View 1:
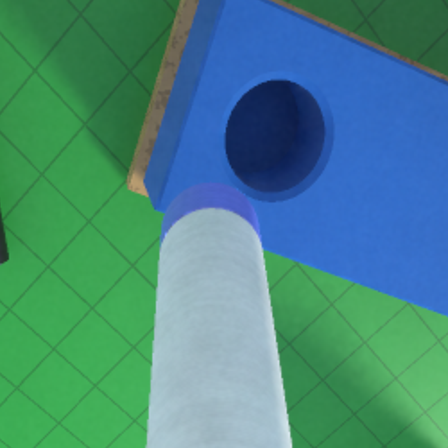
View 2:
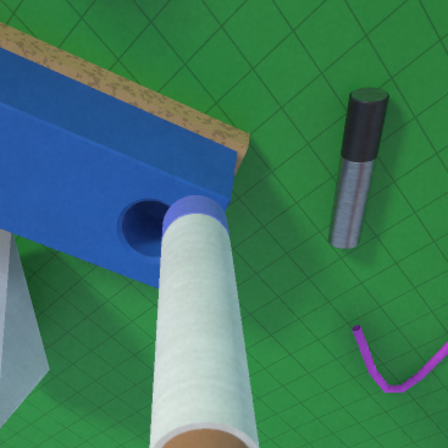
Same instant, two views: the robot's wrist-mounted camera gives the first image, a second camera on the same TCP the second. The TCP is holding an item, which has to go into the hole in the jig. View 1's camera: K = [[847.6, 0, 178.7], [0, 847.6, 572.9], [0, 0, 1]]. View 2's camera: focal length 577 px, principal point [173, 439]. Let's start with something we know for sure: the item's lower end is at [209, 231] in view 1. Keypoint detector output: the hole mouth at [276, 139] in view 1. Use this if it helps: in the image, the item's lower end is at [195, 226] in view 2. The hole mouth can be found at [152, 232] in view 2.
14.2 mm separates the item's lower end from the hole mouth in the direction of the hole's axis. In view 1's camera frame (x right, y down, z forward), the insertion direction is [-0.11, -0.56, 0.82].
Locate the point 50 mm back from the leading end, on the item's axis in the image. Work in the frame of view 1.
[216, 390]
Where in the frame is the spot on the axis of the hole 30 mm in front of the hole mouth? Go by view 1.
[319, 169]
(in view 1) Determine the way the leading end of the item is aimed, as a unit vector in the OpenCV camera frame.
[0.01, -0.68, 0.73]
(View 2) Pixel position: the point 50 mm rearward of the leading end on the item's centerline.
[199, 338]
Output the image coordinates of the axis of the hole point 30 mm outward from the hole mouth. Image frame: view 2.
[133, 299]
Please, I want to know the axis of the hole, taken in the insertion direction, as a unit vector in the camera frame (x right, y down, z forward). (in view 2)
[0.13, -0.78, 0.61]
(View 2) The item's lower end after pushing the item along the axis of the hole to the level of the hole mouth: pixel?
[200, 196]
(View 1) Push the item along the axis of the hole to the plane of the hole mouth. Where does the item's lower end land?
[198, 212]
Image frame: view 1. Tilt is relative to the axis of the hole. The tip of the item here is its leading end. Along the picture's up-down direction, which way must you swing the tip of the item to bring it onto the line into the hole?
Downward
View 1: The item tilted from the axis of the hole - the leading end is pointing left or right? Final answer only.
right
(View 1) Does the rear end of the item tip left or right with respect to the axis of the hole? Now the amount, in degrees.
left, 7°
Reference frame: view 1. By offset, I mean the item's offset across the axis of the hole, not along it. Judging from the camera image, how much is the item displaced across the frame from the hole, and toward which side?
13.4 mm toward the left
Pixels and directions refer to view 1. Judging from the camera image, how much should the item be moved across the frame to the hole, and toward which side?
13.4 mm toward the right
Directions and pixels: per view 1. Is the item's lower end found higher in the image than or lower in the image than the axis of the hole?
lower
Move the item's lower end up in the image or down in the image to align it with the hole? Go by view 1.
up
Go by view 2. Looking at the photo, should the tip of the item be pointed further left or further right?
It should be pointed further right.
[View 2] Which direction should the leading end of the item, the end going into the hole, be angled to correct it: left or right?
right
